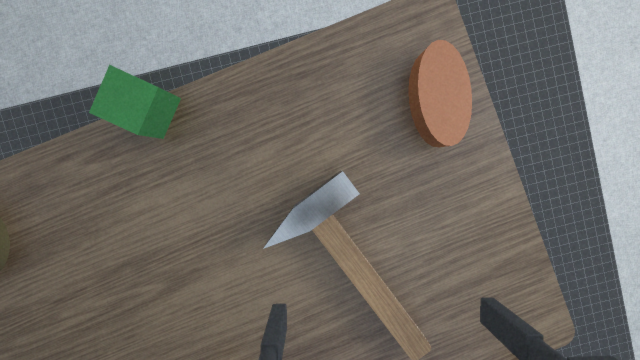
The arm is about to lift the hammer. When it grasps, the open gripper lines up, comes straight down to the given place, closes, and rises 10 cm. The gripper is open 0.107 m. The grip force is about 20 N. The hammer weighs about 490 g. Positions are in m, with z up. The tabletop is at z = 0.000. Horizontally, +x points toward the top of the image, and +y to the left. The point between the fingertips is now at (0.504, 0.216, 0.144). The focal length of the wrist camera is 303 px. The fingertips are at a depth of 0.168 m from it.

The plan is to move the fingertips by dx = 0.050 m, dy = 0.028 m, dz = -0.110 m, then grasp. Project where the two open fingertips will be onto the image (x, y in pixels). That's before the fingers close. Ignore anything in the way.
(266, 200) and (384, 197)

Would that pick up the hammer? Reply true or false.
false
